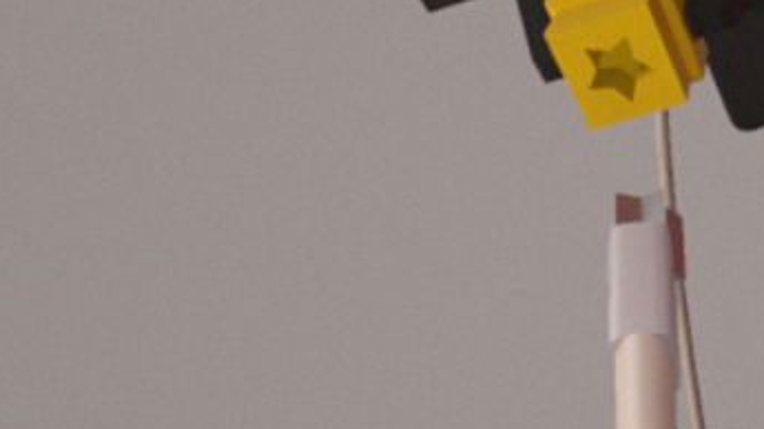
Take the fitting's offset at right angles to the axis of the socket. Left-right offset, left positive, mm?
-8.0 mm
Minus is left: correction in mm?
-8.0 mm
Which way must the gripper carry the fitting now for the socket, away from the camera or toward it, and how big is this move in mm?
Toward the camera, 8.9 mm.
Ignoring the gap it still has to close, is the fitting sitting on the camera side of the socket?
No
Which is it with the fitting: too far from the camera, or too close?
Too far from the camera, 8.9 mm.
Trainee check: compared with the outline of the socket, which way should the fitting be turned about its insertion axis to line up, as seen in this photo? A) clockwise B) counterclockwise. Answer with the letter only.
B
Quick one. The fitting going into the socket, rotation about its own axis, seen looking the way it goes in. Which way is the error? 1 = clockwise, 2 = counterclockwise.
1
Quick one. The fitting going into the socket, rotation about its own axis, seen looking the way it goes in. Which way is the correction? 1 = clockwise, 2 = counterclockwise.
2
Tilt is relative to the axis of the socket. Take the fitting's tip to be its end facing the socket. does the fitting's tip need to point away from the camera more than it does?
yes
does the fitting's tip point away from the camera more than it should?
no
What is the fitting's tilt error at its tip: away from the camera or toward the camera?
The tip is off by 15° toward the camera.
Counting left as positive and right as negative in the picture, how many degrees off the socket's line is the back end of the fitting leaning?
-10°
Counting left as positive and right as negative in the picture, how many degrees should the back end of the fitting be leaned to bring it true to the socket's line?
10°
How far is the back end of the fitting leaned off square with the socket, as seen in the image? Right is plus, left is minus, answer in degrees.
10°
